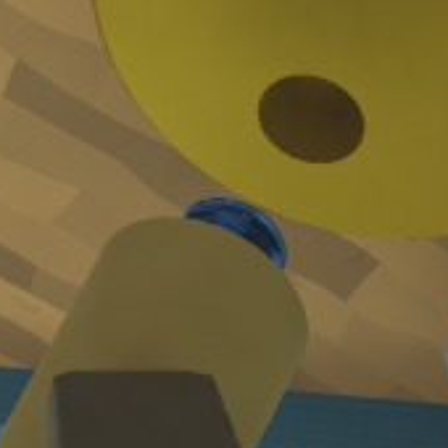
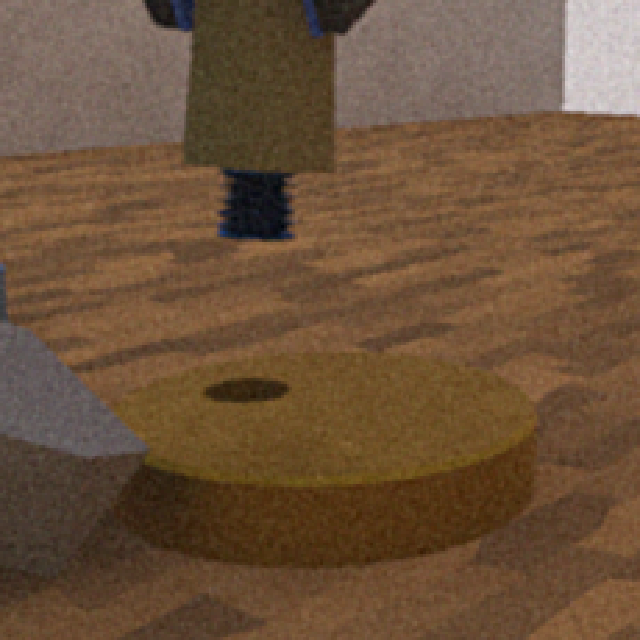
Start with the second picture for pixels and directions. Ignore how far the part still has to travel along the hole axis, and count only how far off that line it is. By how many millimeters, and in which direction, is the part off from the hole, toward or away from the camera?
4.4 mm away from the camera
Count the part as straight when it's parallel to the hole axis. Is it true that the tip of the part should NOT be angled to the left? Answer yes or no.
yes
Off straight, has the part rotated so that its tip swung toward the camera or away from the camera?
Toward the camera
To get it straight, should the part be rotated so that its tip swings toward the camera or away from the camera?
Away from the camera
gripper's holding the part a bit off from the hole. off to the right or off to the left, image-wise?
to the right
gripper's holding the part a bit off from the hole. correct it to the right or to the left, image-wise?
to the left
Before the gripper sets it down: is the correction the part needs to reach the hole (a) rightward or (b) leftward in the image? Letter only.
b
